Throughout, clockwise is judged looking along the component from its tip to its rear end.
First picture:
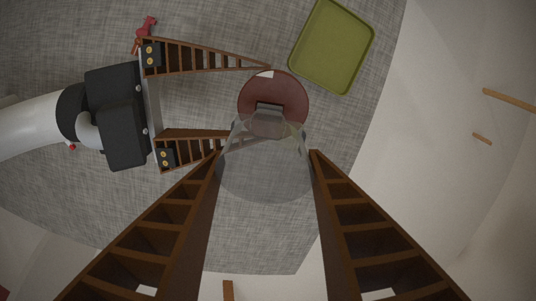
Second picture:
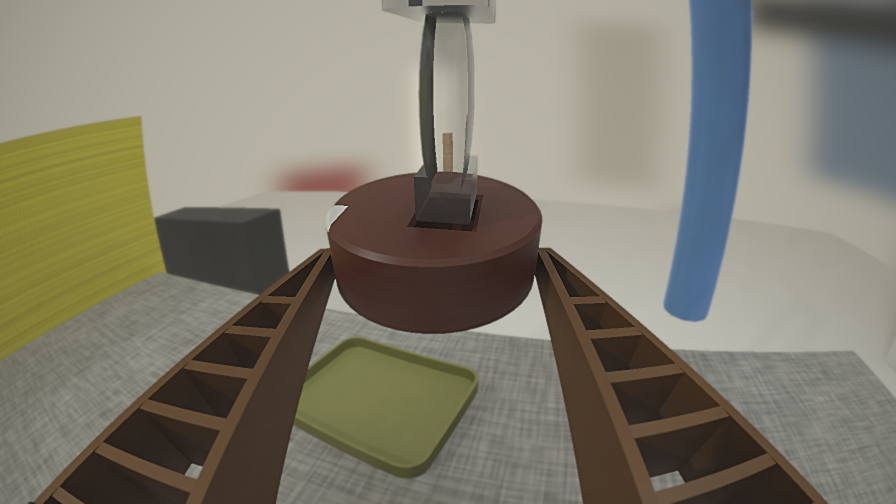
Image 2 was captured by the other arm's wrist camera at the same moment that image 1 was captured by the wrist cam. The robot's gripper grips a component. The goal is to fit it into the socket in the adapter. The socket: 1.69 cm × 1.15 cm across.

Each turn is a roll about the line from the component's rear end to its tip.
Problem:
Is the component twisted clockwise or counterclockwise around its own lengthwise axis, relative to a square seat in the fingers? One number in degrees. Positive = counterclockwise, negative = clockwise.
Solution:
10
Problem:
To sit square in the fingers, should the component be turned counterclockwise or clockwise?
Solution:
clockwise
